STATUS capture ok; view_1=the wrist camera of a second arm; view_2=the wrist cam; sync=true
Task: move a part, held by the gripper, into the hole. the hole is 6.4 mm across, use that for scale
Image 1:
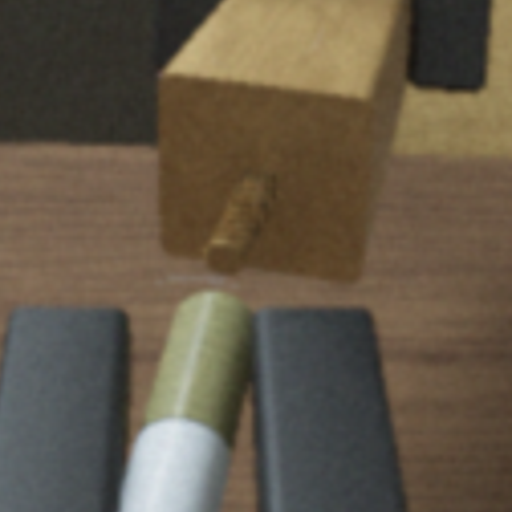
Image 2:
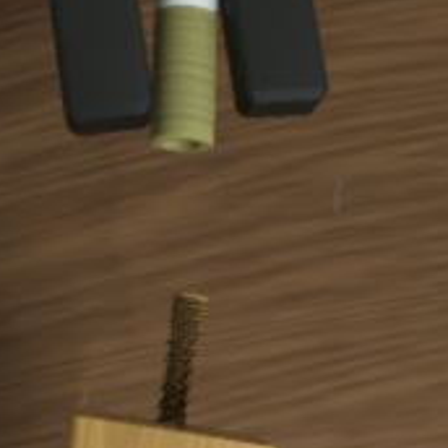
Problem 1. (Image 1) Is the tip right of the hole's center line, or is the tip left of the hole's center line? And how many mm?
left, 1.4 mm

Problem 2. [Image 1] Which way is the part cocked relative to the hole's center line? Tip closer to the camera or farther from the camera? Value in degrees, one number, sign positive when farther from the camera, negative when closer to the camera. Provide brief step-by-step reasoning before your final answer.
Tip at (223, 259)
50 mm back along its center line: (301, 98)
If it were straight, that would be at (268, 95)
The difference has a component of 6.4 px closer to the camera
At about 5.35 px/mm, that's 6.4 / 5.35 = 1.2 mm
Its back end leans asin(1.2 / 50) = 1° that way, so its tip points farther from the camera
So: 1

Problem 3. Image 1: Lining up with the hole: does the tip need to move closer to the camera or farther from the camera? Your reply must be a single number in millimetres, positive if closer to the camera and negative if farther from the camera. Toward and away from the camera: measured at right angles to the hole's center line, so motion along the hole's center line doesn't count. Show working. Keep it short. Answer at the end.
Image 1: tip at (223, 259), hole at (217, 325)
Image 2: tip at (190, 295), hole at (181, 144)
Let g be the gap along the axis, d the offset away from image 1's camera, and s the offset to the right in image 1
s ≈ -1.4 mm
In image 1 it looks 8.9 mm out along the axis: 0.6 g - 0.8 d - 0.01 s = 8.9
In image 2 it looks 25.0 mm out along the axis: 0.97 g + 0.26 d + 0.04 s = 25.0
Solving: g = 24.0 mm, d = 6.9 mm
So: 6.9

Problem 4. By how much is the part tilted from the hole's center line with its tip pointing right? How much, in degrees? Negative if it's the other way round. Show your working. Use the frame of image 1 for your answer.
Tip at (223, 259)
50 mm back along its center line: (301, 98)
If it were straight, that would be at (268, 95)
The difference has a component of 33.0 px right
At about 6.03 px/mm, that's 33.0 / 6.03 = 5.5 mm
Its back end leans asin(5.5 / 50) = 6° that way, so its tip points left
So: -6
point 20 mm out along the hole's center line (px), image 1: (241, 235)
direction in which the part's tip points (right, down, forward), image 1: [-0.28, 0.50, -0.82]
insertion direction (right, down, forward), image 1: [-0.17, 0.51, -0.85]
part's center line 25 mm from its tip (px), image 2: (166, 443)
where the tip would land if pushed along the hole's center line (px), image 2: (196, 155)
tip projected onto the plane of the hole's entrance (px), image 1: (194, 368)

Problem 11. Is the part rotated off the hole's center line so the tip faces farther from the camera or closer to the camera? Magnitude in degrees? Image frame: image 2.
0°

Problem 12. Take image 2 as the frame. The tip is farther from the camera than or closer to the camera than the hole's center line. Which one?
farther

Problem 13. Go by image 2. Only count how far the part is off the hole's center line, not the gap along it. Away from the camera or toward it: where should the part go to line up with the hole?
Toward it

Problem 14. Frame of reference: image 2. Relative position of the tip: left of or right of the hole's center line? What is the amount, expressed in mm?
right, 2.5 mm

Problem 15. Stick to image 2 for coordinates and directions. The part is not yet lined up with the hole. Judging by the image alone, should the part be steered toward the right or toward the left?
Toward the left
